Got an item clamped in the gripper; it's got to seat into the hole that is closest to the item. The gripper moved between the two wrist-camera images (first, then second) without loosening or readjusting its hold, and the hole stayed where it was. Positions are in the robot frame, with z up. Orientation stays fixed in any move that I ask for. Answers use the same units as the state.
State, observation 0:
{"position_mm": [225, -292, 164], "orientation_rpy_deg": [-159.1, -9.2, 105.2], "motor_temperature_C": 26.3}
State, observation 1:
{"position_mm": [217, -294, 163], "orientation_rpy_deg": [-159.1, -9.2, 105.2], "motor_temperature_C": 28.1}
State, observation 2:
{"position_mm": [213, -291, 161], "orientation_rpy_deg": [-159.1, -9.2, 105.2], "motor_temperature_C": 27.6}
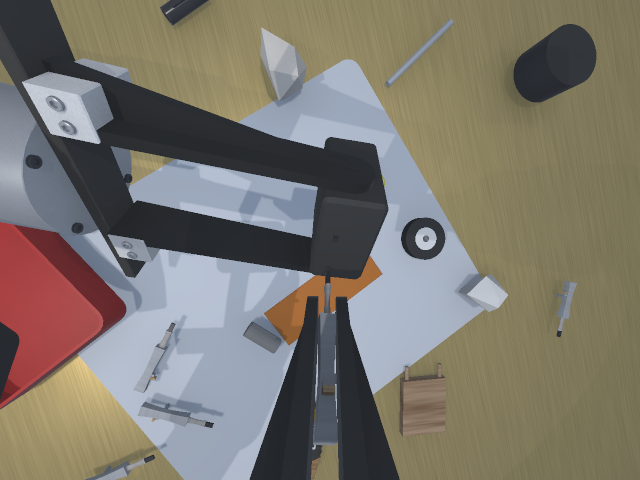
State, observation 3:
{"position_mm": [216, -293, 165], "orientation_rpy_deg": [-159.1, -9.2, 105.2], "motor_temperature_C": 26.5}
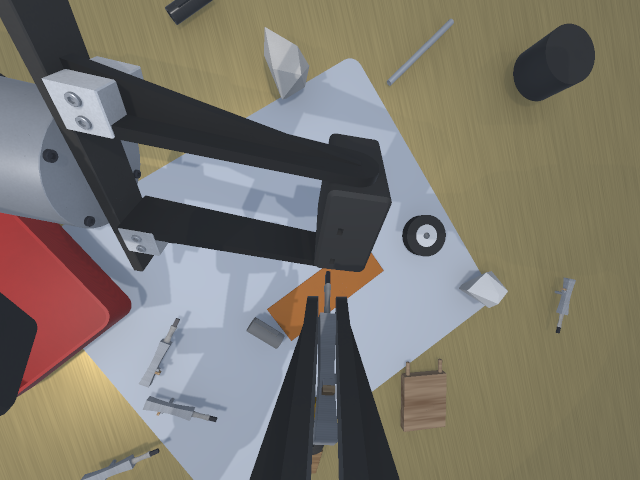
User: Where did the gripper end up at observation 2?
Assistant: [213, -291, 161]

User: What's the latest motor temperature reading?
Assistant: 26.5 C

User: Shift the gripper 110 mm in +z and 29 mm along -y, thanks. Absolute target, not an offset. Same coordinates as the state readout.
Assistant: [216, -322, 275]
